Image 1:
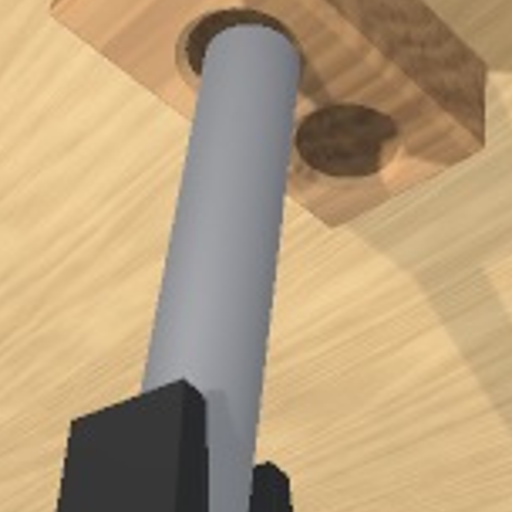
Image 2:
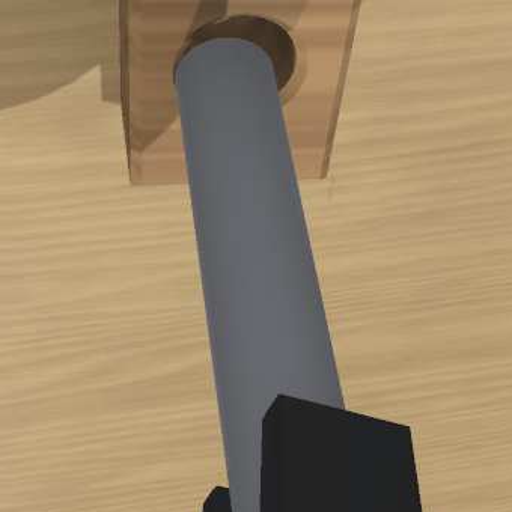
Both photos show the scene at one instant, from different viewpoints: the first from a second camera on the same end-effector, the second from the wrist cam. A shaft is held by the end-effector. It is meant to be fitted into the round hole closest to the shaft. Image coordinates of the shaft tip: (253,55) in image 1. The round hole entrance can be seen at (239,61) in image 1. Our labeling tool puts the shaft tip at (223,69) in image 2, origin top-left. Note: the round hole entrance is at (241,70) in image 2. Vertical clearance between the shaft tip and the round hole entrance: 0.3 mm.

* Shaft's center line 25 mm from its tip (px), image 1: (235,170)
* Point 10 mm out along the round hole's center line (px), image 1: (231,105)
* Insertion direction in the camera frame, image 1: [0.16, -0.83, 0.53]
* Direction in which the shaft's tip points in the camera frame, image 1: [0.14, -0.83, 0.54]
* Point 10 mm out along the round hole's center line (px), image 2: (250,114)
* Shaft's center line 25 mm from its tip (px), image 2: (243,185)
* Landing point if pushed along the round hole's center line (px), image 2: (223,68)
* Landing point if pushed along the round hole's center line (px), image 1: (253,54)

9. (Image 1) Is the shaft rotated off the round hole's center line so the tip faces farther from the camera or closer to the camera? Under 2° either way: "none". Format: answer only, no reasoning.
none

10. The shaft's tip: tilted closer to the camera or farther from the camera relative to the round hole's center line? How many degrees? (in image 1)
1° farther

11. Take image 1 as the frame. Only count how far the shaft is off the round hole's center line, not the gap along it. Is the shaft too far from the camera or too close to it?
Too close to the camera, by 2.1 mm.

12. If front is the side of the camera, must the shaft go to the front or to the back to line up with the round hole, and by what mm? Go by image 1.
To the back, 2.1 mm.

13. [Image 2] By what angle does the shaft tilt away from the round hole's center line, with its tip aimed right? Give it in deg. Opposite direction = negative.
+1

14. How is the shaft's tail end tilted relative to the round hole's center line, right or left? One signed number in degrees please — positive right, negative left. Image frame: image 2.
-1
